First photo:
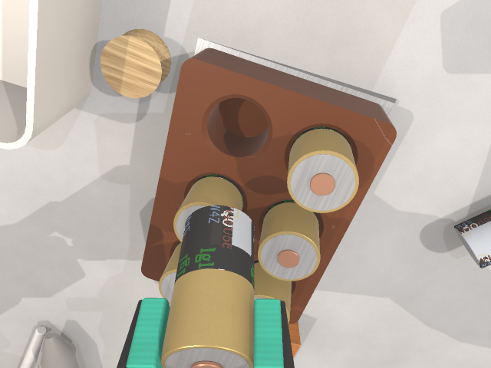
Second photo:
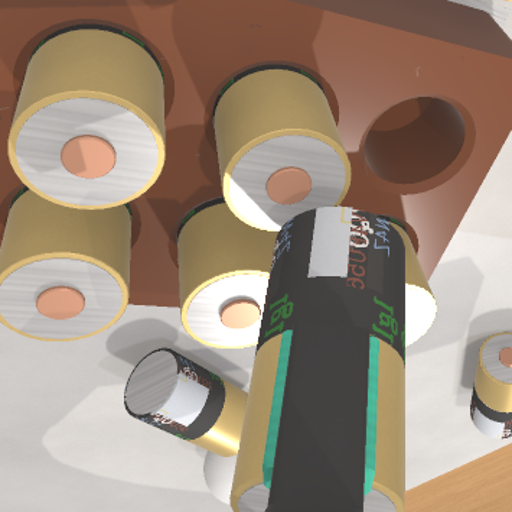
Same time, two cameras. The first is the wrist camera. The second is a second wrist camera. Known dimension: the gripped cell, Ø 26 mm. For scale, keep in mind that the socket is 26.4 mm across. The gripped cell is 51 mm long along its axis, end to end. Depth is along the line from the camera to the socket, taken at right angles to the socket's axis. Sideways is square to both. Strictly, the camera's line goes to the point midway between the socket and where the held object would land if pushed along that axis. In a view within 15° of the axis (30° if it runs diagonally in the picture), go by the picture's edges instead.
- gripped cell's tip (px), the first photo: (219, 228)
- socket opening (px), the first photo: (236, 130)
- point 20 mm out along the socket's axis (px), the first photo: (227, 148)
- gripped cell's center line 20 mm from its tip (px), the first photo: (215, 274)
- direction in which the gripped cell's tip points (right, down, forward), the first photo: [0.02, -0.68, 0.73]
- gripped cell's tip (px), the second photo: (340, 249)
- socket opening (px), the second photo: (417, 146)
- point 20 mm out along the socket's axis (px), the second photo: (443, 197)
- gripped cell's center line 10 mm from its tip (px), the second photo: (336, 290)
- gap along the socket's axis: 33.8 mm
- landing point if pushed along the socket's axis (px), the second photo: (310, 151)
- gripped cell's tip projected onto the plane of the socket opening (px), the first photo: (235, 186)

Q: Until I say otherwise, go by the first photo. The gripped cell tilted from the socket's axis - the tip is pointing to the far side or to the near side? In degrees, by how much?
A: near side, 12°

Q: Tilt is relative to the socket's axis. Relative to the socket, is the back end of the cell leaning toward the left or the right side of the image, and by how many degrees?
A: Toward the right side, 12 degrees

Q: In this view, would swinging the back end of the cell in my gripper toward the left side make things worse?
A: No

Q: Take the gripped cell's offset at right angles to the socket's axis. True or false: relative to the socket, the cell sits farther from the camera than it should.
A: True

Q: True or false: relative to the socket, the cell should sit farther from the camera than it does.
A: False

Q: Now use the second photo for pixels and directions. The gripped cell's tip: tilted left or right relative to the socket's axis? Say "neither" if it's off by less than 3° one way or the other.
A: right

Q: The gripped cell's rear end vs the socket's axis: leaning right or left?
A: left
